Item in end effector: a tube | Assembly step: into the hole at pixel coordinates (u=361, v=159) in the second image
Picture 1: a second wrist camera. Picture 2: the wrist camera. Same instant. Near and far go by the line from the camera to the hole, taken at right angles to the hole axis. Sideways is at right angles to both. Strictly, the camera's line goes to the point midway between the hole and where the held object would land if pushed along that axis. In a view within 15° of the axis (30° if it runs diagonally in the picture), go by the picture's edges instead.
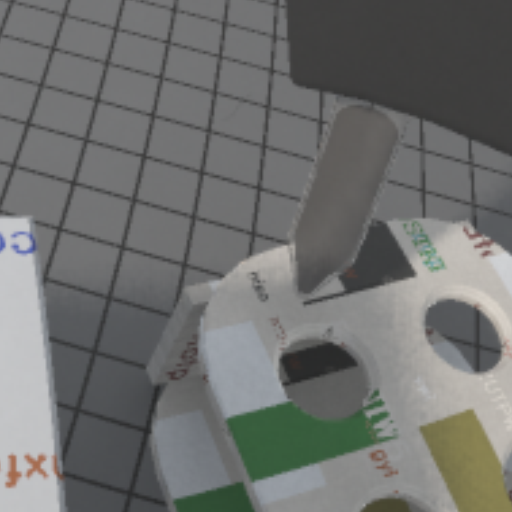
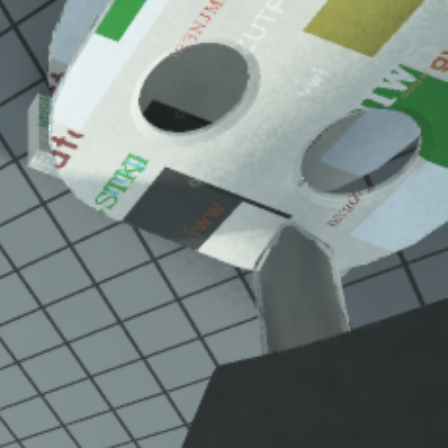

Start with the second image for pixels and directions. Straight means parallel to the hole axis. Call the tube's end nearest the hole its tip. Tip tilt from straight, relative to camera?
4° toward the camera.

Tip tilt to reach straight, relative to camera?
4° away from the camera.
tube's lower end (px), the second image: [288, 227]

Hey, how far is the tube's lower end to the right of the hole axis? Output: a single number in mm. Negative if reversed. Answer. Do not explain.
-10

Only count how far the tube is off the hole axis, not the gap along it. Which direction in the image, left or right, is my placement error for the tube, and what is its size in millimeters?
Left, 10 mm
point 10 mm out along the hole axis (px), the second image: [379, 196]

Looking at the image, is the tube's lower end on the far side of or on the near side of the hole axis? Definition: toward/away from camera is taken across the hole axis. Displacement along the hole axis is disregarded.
far side

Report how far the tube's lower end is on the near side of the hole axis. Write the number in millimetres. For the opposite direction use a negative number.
-6
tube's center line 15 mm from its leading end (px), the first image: [336, 208]
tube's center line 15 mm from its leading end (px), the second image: [298, 296]
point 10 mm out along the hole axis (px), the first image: [357, 325]
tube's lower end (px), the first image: [302, 292]
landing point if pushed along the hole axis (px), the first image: [299, 298]
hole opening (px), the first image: [327, 371]
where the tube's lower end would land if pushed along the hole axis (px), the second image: [286, 222]
